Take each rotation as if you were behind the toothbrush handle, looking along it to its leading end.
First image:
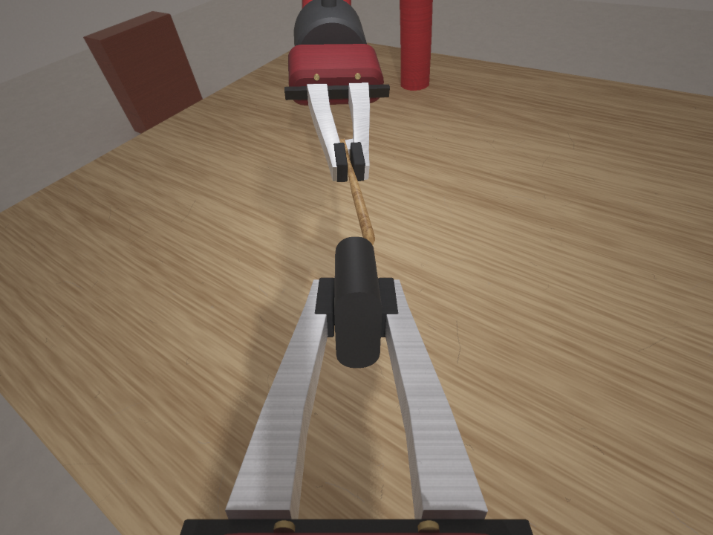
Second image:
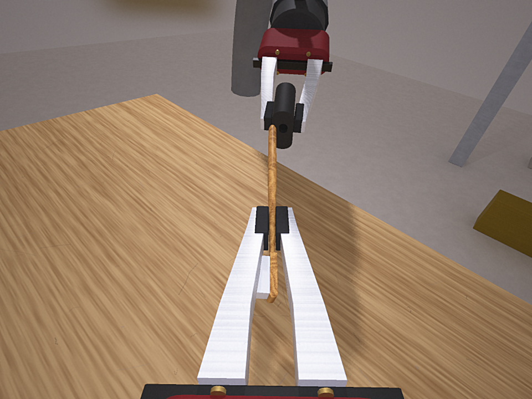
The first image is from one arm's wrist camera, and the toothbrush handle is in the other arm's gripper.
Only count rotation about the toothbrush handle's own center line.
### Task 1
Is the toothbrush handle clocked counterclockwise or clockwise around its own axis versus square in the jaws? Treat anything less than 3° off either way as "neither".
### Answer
clockwise

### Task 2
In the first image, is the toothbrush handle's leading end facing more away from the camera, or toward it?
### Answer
toward
